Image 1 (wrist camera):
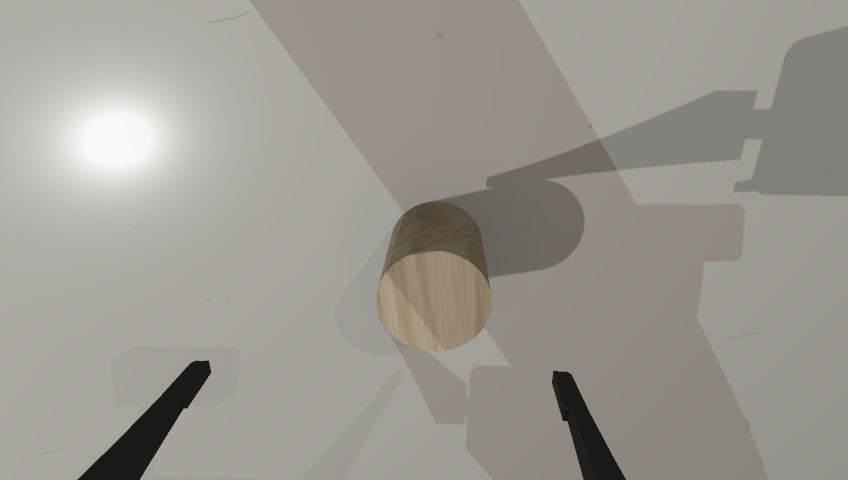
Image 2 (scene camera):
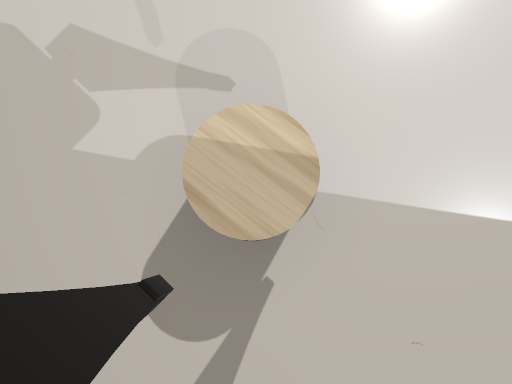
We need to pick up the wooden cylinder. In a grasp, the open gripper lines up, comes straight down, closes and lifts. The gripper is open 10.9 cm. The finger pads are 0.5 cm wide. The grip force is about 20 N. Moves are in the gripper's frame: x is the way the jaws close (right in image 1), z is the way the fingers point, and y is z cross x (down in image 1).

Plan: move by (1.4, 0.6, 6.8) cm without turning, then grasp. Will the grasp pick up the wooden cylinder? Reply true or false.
true

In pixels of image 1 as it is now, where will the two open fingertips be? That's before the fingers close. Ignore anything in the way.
(307, 284) and (552, 290)

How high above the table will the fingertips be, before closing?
5.6 cm
